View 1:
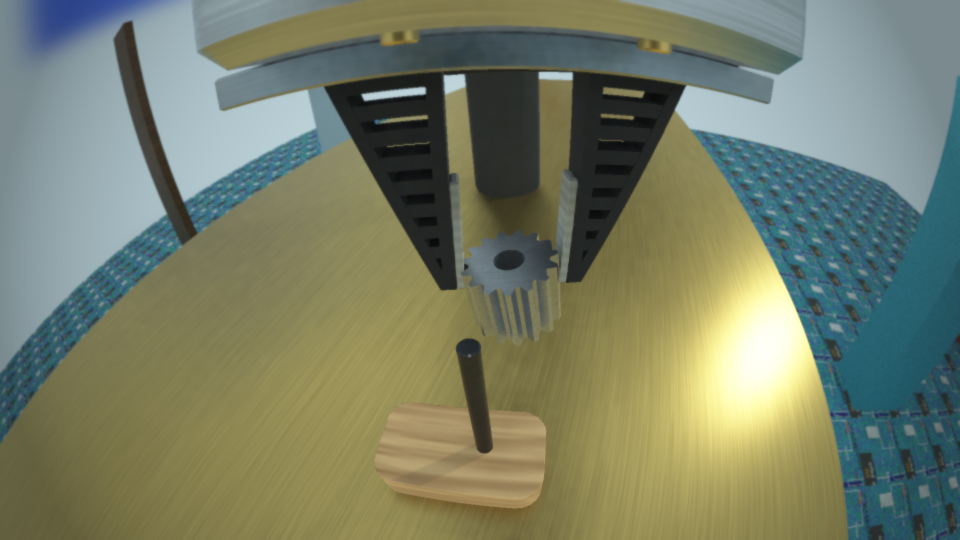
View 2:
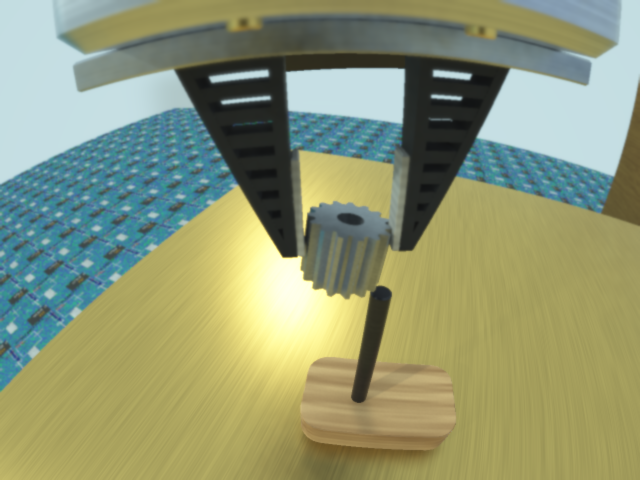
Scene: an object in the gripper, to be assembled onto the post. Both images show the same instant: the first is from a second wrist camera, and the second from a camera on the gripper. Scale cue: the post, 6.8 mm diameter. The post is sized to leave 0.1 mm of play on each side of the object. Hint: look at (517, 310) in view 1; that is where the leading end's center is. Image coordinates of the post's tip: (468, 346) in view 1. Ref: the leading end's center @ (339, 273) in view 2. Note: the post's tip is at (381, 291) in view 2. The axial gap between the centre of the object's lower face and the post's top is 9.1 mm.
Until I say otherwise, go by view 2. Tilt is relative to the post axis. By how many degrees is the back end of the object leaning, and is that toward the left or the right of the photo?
6°, toward the right.
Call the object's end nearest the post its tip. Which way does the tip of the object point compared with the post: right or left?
Left
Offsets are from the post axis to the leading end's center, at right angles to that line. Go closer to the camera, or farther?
Farther.
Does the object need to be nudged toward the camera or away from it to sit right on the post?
Away from it
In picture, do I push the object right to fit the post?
Yes
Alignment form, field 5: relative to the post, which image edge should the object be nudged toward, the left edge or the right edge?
Right edge
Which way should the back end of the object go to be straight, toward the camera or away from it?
Toward the camera, by 5°.
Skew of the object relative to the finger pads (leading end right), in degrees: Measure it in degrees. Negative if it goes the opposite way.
-10
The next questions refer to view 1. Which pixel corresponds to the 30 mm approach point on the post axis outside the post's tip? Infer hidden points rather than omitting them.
(453, 251)
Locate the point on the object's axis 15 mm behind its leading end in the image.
(509, 265)
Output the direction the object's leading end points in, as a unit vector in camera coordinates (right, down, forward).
[0.19, 0.74, 0.64]
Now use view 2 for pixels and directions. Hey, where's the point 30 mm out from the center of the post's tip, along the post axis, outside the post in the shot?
(396, 201)
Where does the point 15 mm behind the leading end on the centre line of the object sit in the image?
(349, 224)
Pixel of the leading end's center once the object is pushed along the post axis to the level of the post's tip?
(337, 298)
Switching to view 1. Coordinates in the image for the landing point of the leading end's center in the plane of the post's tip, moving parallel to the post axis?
(518, 335)
